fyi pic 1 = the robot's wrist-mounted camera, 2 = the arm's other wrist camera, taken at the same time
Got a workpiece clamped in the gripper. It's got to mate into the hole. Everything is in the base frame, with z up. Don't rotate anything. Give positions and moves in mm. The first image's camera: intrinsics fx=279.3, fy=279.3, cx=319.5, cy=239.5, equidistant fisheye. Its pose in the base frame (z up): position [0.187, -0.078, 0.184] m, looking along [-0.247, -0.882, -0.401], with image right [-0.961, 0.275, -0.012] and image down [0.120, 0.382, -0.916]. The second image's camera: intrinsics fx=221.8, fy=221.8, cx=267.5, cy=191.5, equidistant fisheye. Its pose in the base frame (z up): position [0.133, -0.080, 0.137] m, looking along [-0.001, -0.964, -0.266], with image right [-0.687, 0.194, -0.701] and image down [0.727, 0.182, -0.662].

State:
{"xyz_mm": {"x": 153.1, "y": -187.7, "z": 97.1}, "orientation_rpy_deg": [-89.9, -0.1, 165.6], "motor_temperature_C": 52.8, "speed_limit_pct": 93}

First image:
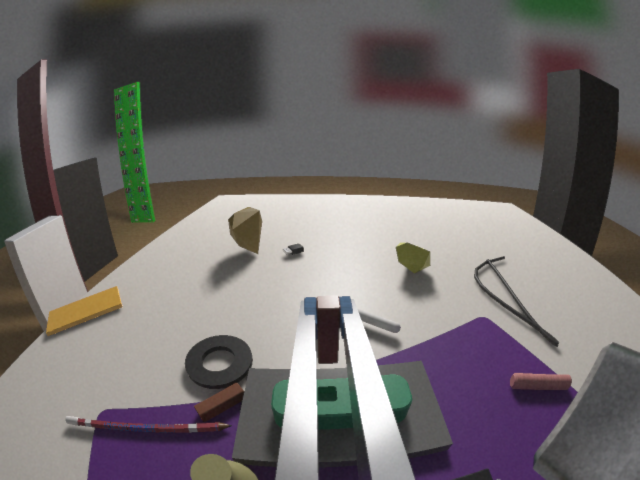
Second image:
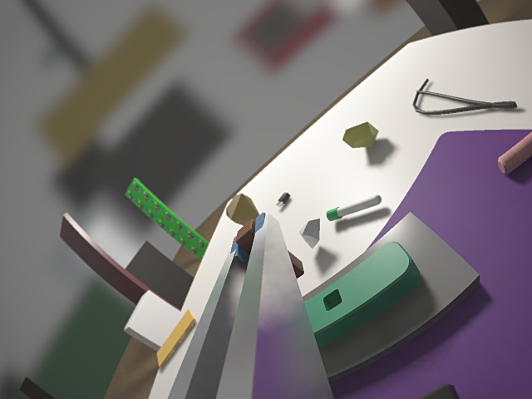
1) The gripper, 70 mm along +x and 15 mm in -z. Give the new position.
{"x": 223.1, "y": -187.7, "z": 82.1}
